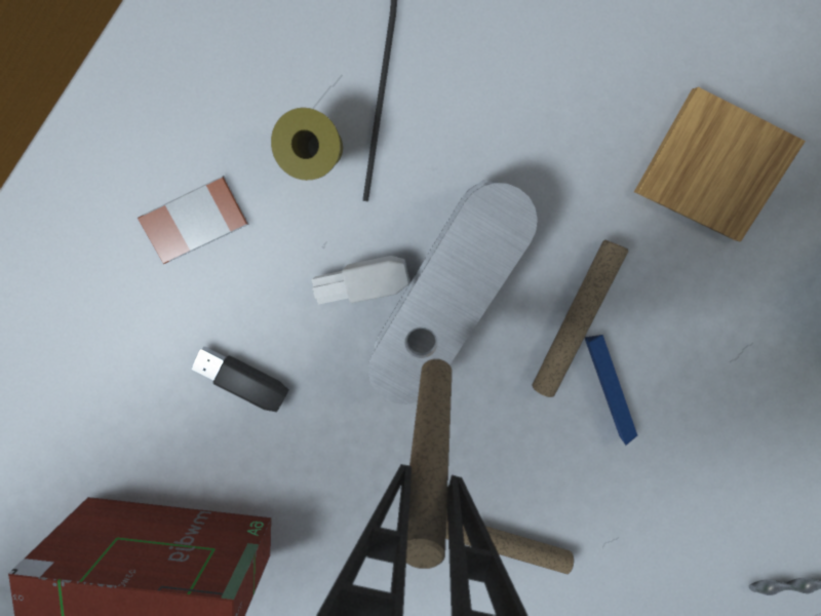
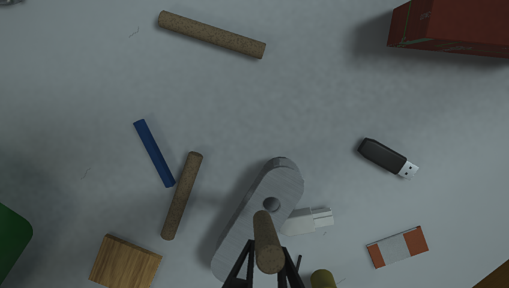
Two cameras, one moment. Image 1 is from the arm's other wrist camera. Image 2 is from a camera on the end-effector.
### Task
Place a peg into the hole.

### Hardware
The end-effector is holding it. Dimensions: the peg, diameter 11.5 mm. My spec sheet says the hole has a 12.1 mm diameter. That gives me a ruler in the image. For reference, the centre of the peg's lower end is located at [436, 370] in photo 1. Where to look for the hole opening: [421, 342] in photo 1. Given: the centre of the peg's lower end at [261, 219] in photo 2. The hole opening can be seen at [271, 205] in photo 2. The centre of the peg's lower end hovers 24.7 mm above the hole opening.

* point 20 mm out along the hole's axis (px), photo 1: [420, 360]
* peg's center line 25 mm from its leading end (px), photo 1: [433, 416]
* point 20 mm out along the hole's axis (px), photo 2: [271, 218]
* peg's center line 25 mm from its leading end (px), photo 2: [263, 228]
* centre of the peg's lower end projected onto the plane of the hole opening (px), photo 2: [262, 202]
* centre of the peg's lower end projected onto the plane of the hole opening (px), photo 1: [436, 347]
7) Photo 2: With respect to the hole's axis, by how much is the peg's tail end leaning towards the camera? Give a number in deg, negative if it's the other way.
15
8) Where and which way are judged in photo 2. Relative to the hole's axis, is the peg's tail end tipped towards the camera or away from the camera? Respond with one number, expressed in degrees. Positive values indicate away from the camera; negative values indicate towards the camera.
-15
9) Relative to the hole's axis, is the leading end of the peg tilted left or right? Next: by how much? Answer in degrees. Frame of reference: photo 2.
3 degrees left
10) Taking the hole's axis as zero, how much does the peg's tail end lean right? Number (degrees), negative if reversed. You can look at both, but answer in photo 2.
3
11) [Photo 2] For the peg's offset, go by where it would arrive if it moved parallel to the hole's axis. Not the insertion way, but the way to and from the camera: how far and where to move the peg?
2 mm farther from the camera
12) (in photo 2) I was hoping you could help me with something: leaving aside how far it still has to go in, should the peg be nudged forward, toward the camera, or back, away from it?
back
